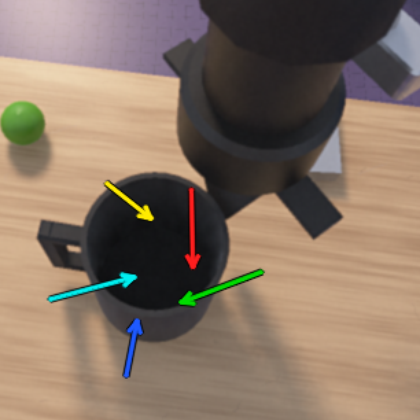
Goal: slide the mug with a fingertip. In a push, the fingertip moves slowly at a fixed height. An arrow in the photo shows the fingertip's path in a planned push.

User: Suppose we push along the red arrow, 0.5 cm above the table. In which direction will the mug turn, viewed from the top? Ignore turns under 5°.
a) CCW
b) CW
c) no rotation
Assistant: b
